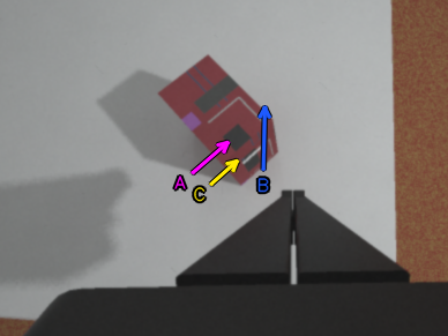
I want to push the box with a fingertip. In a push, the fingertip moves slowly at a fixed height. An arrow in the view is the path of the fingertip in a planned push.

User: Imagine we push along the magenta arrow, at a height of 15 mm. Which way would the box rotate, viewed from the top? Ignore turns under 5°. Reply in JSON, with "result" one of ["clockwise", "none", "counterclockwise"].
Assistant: {"result": "none"}
